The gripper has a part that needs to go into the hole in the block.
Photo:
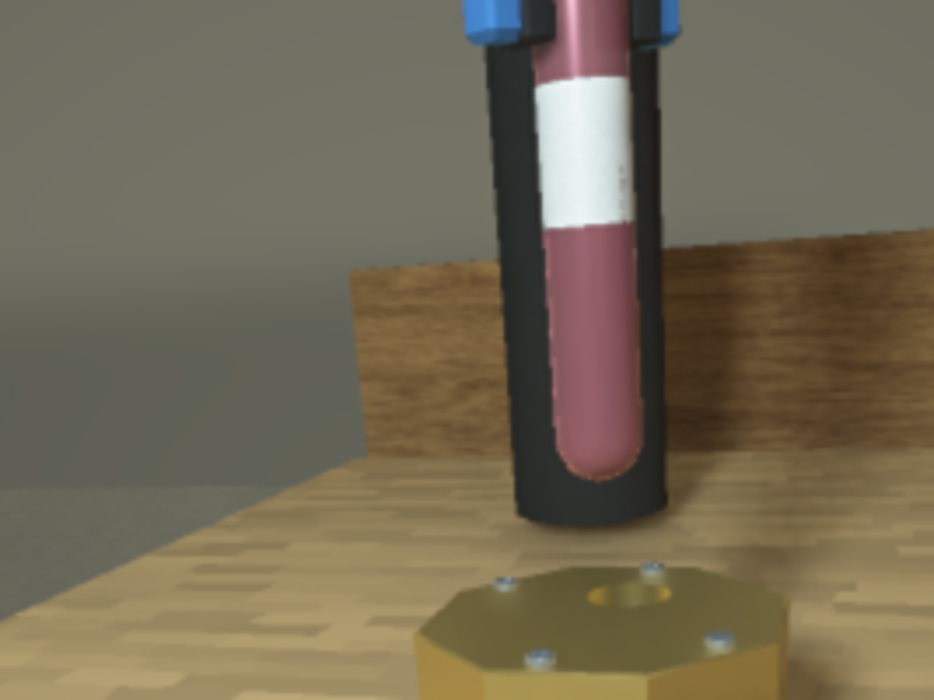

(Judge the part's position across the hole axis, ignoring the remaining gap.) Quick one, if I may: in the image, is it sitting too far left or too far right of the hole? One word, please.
left
